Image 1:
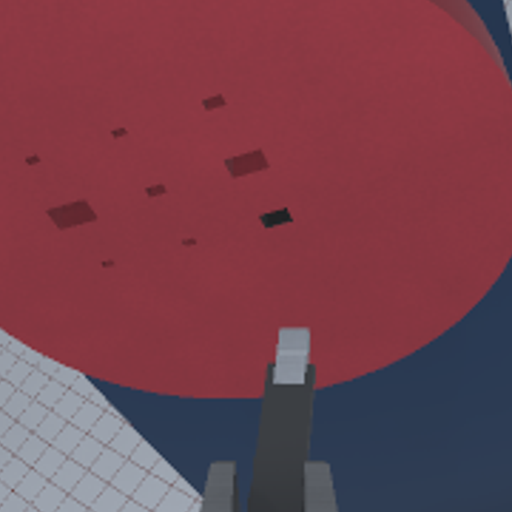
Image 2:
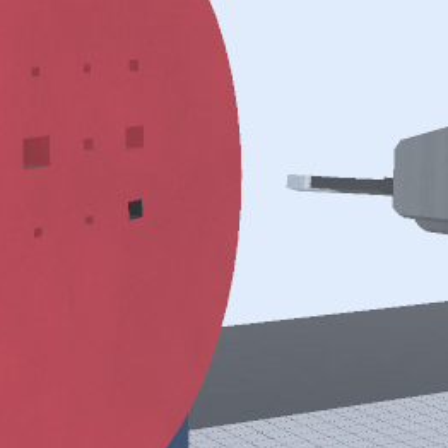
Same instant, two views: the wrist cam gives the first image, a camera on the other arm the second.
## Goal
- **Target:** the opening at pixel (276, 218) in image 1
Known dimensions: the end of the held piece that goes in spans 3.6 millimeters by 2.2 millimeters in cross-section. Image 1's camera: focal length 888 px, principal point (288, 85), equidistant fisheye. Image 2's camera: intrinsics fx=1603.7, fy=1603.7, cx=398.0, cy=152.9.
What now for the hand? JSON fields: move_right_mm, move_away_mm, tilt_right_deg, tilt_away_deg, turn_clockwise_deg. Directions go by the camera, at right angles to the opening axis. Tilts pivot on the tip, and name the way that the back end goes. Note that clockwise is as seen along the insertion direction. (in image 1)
{"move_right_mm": -1.9, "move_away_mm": 6.1, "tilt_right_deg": 7, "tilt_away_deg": -2, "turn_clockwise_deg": -14}
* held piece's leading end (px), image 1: (295, 333)
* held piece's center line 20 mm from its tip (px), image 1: (280, 476)
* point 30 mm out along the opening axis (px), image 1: (282, 384)
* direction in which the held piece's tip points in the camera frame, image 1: [0.09, -0.62, 0.78]
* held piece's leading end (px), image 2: (292, 182)
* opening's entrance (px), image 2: (135, 209)
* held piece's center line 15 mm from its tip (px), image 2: (374, 187)
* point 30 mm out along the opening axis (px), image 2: (303, 218)
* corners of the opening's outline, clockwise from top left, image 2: (129, 202), (141, 200), (141, 216), (129, 219)
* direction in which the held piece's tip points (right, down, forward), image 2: [-0.88, -0.04, 0.47]
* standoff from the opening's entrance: 26 mm
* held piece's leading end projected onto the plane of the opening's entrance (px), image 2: (146, 176)
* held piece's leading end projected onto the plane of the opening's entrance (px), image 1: (287, 188)

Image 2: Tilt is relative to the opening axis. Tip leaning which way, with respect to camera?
Away from the camera.

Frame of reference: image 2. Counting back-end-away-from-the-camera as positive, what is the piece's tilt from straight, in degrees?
-7 degrees
